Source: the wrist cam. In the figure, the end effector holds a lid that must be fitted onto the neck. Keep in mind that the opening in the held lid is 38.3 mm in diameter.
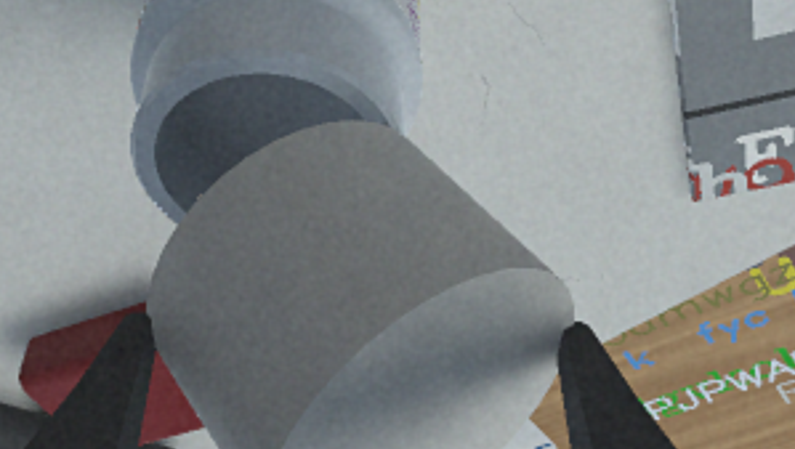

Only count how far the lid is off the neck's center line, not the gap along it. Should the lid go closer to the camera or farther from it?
Closer

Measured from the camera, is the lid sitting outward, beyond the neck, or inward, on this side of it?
Outward

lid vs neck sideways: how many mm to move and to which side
5 mm, left

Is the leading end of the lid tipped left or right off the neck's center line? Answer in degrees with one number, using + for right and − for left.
-33.7

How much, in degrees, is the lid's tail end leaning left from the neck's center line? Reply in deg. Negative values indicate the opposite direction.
-33.7

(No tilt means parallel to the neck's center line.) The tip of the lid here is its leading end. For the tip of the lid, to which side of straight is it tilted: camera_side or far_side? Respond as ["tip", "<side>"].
["tip", "far_side"]

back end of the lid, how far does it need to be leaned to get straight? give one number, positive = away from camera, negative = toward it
+4.5°

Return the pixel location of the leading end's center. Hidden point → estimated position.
(296, 257)

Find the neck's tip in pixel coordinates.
(267, 164)

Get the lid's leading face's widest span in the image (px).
327 px

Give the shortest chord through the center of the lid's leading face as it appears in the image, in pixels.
198 px

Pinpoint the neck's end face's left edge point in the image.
(135, 151)

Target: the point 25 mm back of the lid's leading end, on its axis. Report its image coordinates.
(413, 396)

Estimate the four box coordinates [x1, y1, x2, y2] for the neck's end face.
[135, 57, 398, 254]

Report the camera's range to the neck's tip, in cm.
13.0 cm

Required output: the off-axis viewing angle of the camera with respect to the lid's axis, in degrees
53.0 degrees

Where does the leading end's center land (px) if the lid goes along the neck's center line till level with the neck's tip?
(301, 189)

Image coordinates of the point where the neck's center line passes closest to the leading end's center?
(259, 231)

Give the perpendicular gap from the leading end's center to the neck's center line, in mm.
6 mm
